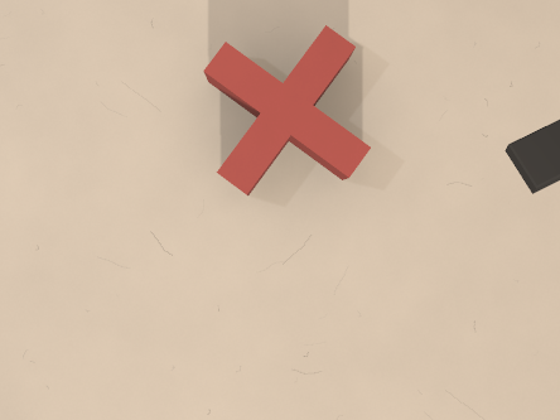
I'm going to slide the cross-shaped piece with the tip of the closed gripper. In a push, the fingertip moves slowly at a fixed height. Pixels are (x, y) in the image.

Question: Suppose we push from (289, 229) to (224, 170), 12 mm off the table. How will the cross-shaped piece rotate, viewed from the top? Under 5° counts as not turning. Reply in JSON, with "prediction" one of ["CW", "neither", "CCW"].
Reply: {"prediction": "CW"}
